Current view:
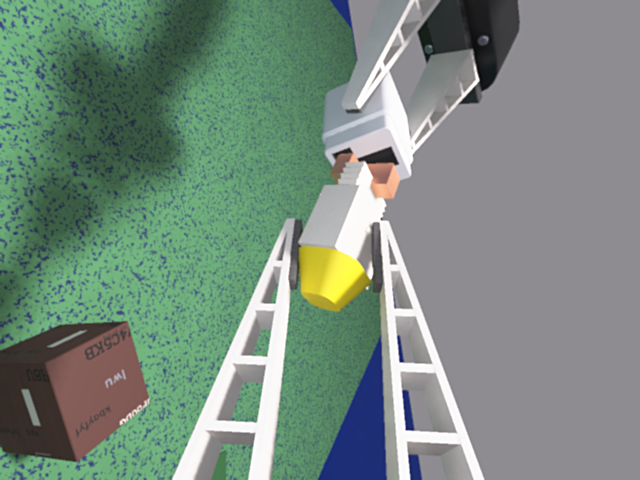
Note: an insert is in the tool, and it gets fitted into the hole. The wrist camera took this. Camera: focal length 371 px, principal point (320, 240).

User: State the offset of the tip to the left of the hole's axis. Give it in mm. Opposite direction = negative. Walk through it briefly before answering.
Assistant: Tip at (372, 171), hole at (368, 164)
Gap along the axis ≈ 6.3 mm
Pushed straight in, it lands at (371, 160)
Its miss has a component of 3.6 px to the right
Scale that way ≈ 2.55 px/mm
Offset = 3.6 / 2.55 = 1.4 mm
Answer: -1.4
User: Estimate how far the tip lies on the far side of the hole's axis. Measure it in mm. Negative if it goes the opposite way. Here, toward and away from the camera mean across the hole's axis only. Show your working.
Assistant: Tip at (372, 171), hole at (368, 164)
Gap along the axis ≈ 6.3 mm
Pushed straight in, it lands at (371, 160)
Its miss has a component of 4.4 px nearer to the camera
Scale that way ≈ 1.95 px/mm
Offset = 4.4 / 1.95 = 2.3 mm
Answer: -2.3
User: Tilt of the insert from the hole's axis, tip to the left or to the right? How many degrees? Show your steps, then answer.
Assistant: Tip at (372, 171)
50 mm back along its center line: (326, 286)
If it were straight, that would be at (377, 284)
The difference has a component of 52.2 px to the left
At about 3.19 px/mm, that's 52.2 / 3.19 = 16.4 mm
Its back end leans asin(16.4 / 50) = 19° that way, so its tip points to the right
Answer: Right, 19 degrees
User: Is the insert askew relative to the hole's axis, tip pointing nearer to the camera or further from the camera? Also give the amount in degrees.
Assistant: Nearer, 7 degrees
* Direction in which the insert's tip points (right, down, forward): [0.36, -0.83, 0.42]
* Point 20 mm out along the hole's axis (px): (369, 201)
